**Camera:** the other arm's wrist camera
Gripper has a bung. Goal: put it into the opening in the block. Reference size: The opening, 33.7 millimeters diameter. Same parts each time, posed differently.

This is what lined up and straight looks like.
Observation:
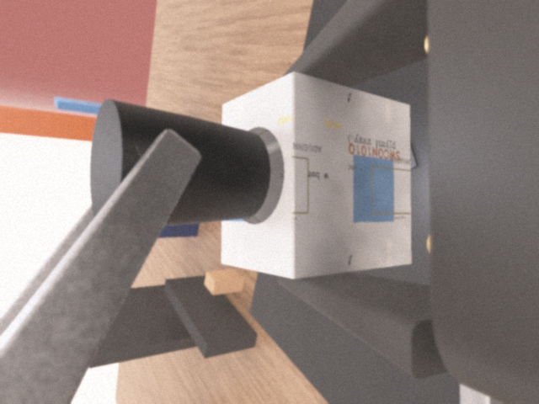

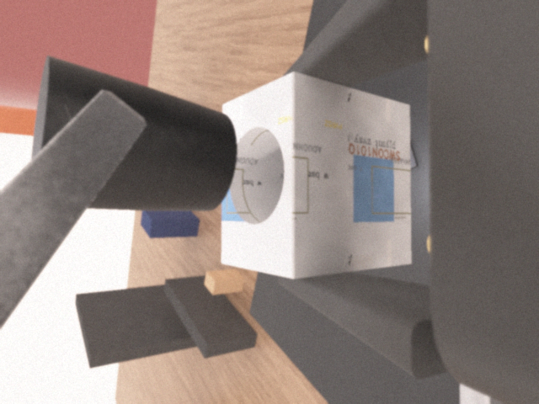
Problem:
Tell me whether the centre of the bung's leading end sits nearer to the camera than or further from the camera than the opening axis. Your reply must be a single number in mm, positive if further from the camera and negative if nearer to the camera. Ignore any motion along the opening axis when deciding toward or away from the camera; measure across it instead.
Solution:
-6.6
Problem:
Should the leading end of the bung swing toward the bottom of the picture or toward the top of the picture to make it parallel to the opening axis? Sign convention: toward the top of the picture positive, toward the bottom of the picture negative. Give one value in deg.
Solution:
4.1
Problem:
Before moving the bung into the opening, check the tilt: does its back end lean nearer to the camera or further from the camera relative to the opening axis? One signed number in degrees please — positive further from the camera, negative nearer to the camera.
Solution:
1.8
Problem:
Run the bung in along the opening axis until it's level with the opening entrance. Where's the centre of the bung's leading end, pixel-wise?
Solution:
[265, 166]
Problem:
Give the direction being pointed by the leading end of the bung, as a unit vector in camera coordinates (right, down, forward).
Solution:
[0.81, 0.09, 0.57]

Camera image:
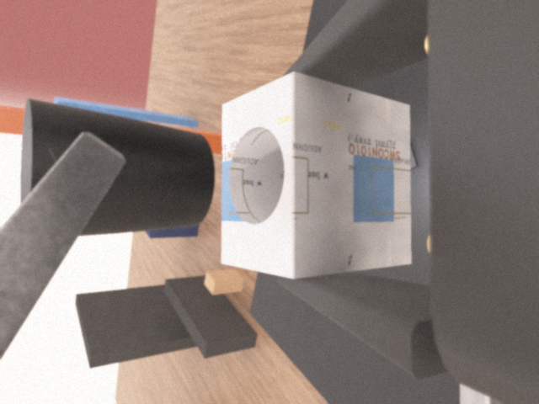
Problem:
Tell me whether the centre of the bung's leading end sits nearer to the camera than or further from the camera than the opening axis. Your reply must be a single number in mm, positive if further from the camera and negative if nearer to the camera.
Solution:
2.7
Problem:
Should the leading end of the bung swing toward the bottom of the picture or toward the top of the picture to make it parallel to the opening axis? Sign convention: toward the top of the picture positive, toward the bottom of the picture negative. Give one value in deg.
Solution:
0.0
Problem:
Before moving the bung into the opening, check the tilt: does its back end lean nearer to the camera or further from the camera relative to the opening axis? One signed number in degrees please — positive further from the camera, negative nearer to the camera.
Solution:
0.0
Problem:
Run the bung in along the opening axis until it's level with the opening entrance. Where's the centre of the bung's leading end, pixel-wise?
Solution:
[249, 183]
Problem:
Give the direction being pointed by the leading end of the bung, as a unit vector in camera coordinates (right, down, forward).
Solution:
[0.80, 0.02, 0.59]

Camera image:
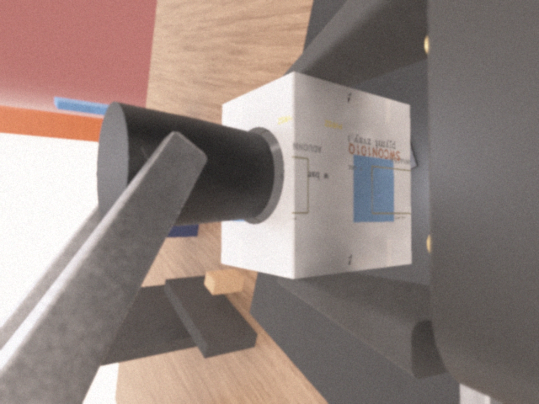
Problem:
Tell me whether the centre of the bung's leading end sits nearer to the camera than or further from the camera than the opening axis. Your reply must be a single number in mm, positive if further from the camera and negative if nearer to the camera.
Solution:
0.1
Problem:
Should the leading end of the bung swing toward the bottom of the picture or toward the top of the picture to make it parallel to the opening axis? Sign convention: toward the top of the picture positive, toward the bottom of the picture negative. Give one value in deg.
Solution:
-0.2
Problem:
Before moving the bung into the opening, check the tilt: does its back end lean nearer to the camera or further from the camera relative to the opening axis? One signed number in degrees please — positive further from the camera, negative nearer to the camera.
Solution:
0.6
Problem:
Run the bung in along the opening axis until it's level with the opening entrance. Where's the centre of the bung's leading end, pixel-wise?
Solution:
[253, 176]
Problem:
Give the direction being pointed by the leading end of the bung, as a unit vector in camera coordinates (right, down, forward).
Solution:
[0.81, 0.02, 0.58]

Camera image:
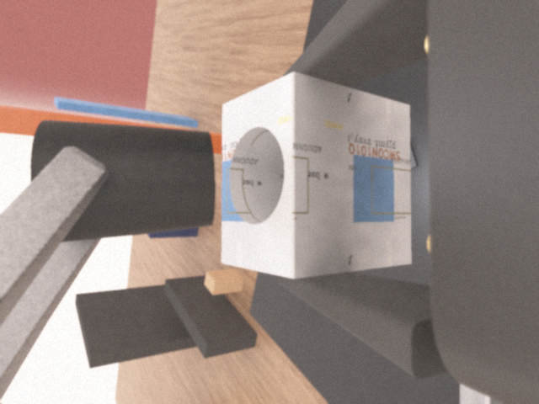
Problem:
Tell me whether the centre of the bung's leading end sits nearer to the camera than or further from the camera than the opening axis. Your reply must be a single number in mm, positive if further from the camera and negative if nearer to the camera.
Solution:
-0.8
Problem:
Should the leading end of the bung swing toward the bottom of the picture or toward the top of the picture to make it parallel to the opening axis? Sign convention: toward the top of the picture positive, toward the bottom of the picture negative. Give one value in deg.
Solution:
-4.8
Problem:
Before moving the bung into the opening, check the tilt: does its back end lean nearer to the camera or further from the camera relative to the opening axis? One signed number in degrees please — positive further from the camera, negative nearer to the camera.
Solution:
21.0
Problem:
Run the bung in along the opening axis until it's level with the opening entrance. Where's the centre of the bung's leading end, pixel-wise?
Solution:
[254, 182]
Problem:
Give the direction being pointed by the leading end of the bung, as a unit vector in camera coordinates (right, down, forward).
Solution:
[0.96, -0.03, 0.26]

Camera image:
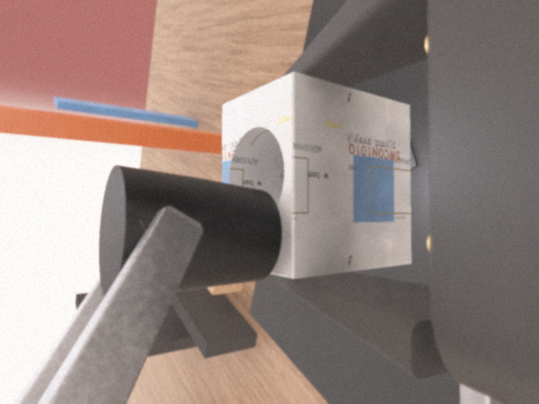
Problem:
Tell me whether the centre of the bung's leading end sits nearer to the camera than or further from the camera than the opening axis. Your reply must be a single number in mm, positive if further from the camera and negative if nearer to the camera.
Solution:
-6.1
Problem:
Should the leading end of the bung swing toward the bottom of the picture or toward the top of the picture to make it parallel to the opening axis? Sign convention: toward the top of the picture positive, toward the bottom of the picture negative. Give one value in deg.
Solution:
2.9
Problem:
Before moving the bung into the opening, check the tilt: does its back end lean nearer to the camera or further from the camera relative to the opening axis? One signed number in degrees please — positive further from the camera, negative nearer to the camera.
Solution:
3.9
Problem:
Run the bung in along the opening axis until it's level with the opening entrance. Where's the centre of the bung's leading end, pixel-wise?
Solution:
[263, 234]
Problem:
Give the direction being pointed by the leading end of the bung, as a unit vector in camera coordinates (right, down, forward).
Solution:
[0.84, 0.07, 0.54]

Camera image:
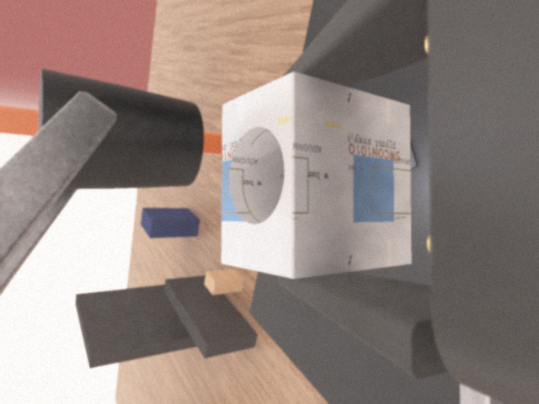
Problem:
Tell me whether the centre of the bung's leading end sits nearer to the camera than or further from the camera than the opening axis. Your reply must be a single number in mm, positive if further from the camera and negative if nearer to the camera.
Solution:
18.6
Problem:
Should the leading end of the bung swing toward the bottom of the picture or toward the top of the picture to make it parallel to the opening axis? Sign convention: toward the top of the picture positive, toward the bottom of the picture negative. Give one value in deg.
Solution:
-0.9
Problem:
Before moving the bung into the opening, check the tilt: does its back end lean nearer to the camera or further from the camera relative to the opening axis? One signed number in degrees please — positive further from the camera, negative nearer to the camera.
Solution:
3.6
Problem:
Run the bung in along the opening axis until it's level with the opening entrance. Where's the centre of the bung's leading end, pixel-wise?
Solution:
[229, 149]
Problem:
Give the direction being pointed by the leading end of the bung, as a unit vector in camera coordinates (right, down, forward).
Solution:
[0.84, 0.01, 0.54]

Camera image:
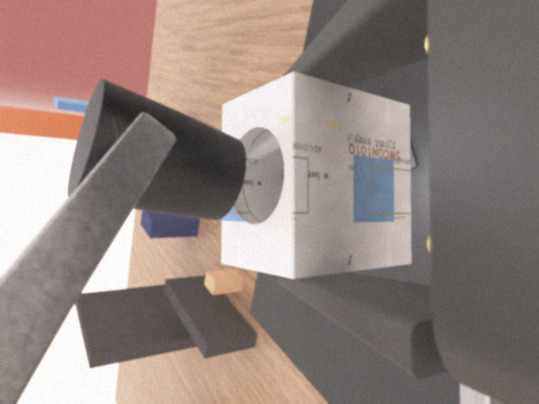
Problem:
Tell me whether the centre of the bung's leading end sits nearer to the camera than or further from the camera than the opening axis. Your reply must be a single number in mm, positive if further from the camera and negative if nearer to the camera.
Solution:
7.2
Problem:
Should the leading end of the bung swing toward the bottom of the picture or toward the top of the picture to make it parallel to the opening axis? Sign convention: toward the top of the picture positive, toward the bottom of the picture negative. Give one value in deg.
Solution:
11.5
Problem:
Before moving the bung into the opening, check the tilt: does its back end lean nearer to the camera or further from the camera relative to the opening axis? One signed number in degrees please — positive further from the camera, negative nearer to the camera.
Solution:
3.0
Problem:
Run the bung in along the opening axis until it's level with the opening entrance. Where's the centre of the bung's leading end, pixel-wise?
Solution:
[242, 180]
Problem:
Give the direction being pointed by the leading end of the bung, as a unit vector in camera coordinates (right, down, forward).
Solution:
[0.80, 0.22, 0.55]
